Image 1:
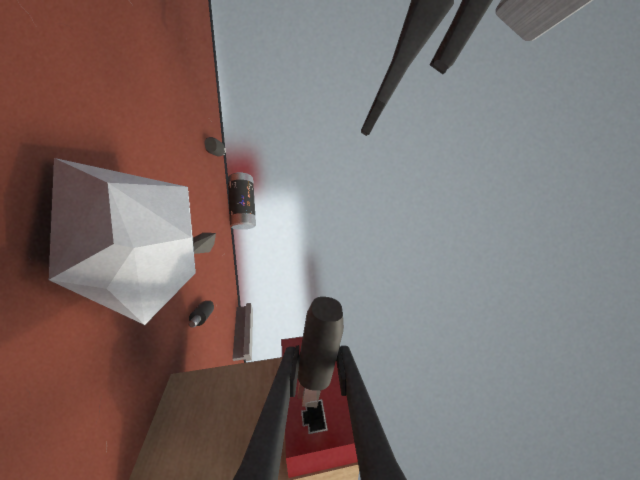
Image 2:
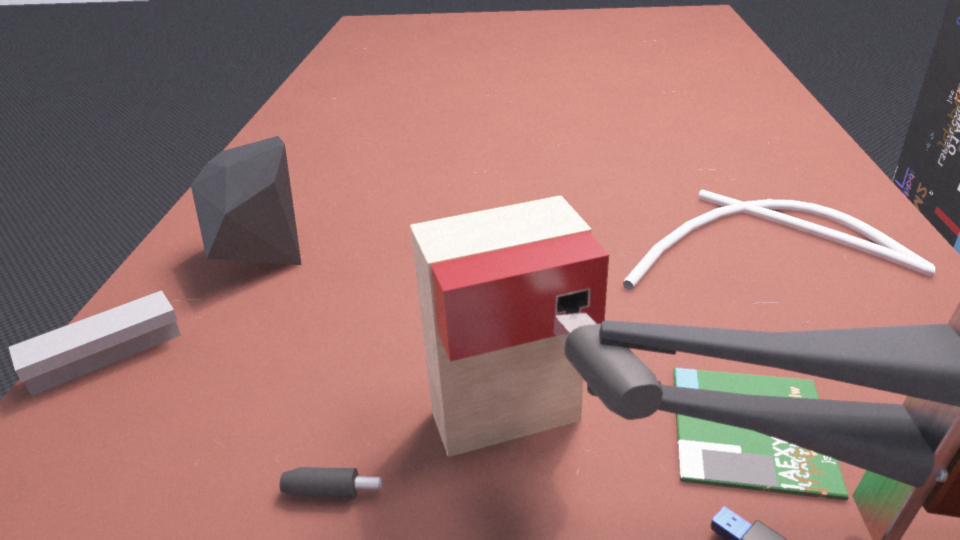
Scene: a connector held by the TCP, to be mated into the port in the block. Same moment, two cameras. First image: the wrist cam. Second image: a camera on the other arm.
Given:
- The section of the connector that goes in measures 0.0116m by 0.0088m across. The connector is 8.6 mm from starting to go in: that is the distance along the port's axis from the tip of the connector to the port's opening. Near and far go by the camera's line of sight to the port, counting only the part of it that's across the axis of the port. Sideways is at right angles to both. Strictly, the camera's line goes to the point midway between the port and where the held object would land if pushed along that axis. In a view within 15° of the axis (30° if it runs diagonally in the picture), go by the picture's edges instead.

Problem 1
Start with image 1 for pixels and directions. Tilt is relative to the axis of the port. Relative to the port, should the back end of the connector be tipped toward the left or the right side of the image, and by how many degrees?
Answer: Toward the left side, 9 degrees
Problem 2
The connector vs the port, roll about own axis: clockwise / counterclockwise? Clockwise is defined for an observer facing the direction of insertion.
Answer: clockwise
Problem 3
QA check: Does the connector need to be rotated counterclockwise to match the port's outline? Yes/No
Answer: Yes
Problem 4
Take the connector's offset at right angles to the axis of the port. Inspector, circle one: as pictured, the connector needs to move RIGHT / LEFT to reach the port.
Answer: Right
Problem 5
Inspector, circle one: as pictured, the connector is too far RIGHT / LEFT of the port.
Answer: Left
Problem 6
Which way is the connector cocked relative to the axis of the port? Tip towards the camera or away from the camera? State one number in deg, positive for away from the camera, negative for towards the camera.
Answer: -1
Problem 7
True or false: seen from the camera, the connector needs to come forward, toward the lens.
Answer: True
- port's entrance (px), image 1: (315,415)
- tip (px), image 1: (309,394)
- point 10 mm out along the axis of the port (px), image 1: (315,402)
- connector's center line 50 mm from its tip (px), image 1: (327,309)
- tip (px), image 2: (569,322)
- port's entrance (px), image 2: (572,301)
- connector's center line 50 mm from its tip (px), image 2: (640,401)
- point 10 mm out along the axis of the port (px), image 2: (584,317)
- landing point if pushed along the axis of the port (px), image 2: (559,308)
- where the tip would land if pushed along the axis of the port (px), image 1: (309,405)
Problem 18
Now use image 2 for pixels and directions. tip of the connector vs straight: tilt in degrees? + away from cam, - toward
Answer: +8°
